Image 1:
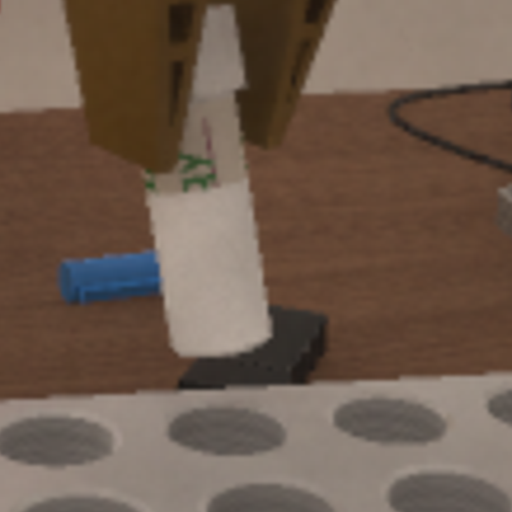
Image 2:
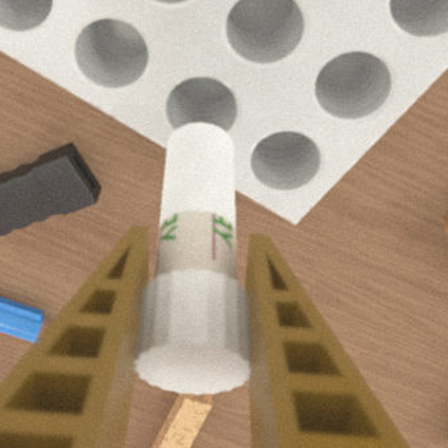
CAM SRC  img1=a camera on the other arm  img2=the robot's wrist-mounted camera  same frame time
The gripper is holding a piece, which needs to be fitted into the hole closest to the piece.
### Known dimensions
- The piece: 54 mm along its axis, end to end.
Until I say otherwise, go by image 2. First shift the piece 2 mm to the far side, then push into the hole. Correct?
No. That move goes the wrong way. Swing the piece's tail end 14° to the near side, pivoting on its tip. Move the piece 2 mm to the near side. Then guide it straight in.
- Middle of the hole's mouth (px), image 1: (227, 426)
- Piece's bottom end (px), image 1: (222, 345)
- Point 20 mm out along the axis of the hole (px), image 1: (233, 312)
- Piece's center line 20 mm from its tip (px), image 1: (203, 223)
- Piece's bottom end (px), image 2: (200, 143)
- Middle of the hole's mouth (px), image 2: (201, 111)
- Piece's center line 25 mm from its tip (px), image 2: (197, 228)
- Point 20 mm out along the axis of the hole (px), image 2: (198, 151)
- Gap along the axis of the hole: 14 mm
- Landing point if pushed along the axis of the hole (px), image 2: (202, 117)
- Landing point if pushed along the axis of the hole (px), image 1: (218, 422)
